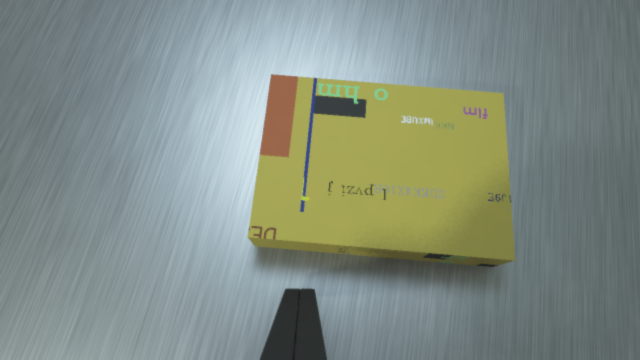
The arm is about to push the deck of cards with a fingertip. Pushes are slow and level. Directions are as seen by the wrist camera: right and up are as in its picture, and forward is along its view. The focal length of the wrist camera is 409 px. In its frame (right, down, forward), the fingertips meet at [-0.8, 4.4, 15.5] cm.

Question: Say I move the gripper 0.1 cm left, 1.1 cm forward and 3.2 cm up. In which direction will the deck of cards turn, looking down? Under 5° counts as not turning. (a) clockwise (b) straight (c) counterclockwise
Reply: a
